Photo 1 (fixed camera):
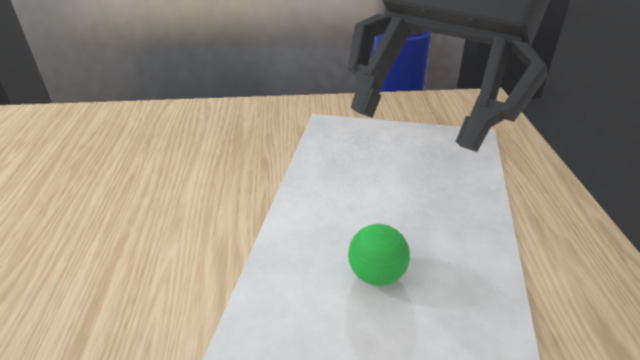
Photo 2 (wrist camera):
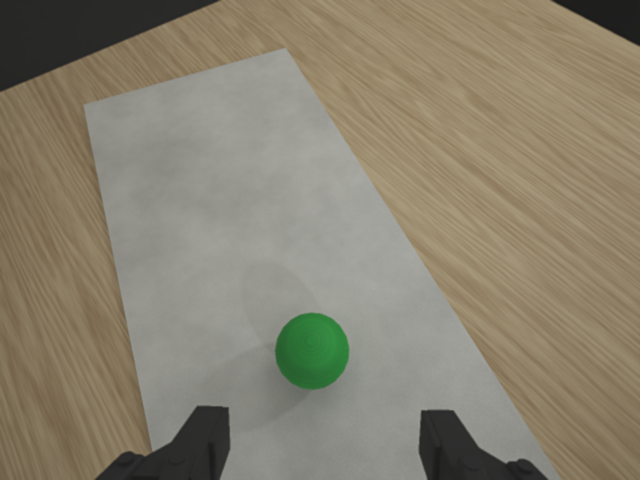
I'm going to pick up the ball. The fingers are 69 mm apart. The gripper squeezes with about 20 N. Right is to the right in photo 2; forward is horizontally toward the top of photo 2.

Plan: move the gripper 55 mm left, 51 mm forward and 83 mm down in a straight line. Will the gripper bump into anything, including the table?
Yes.
